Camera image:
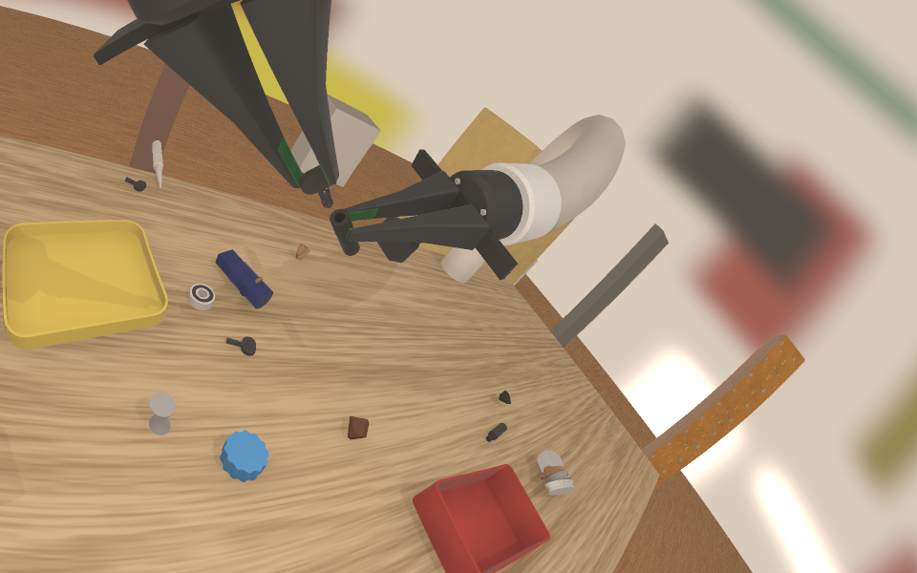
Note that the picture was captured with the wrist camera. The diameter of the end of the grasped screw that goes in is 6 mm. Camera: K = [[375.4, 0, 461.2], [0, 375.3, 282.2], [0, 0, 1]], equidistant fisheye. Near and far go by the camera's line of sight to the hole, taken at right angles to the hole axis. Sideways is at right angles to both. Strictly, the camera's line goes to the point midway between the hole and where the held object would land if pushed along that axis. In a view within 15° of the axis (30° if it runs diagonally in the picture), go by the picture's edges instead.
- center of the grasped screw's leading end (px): [328, 204]
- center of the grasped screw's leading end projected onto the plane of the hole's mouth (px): [335, 220]
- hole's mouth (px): [339, 217]
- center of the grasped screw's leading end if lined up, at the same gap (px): [333, 200]
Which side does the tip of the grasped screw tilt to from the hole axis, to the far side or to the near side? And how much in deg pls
far side, 0.6°
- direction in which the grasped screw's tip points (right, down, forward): [-0.09, 0.39, 0.92]
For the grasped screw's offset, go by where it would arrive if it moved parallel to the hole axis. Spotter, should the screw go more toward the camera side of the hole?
No
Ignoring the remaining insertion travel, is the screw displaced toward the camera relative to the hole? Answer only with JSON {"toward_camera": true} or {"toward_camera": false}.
{"toward_camera": true}
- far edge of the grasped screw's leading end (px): [326, 200]
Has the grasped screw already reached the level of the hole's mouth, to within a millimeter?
no
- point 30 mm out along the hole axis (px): [327, 185]
